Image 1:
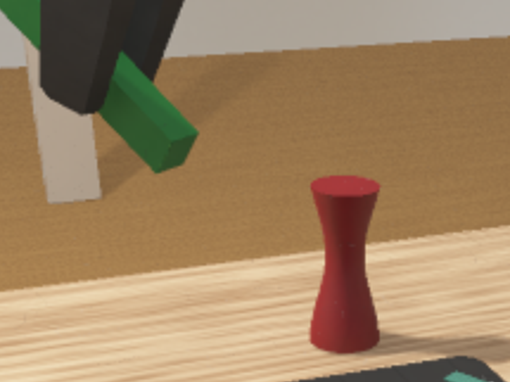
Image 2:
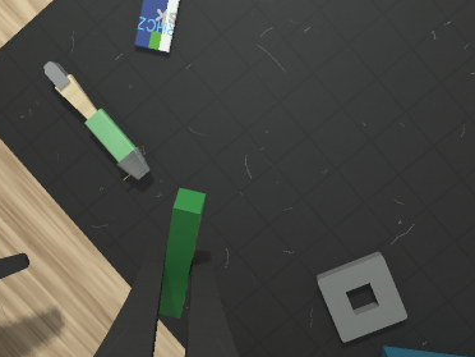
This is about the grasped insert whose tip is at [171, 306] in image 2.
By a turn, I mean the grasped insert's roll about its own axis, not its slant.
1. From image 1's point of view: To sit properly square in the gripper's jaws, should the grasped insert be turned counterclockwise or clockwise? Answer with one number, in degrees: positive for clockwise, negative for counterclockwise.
9
